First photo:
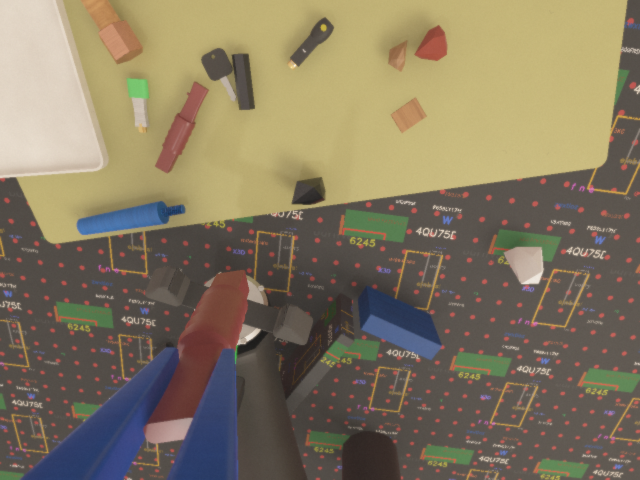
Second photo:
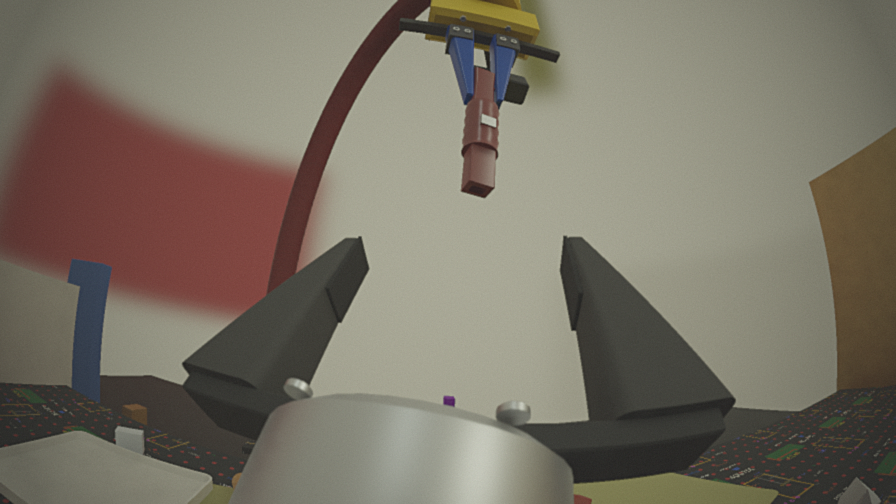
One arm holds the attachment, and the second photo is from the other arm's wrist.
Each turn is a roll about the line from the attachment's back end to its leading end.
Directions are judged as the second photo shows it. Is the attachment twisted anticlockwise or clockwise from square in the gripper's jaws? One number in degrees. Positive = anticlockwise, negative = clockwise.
-9
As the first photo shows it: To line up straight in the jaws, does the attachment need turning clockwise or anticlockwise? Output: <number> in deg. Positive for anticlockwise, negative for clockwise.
-9
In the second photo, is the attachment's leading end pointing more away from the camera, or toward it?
toward
